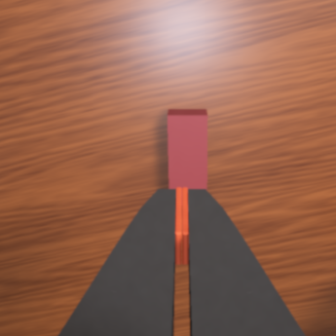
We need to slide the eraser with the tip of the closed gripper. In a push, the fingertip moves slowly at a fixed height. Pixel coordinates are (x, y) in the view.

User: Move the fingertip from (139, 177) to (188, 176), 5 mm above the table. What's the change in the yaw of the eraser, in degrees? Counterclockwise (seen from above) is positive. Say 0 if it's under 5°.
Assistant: 34
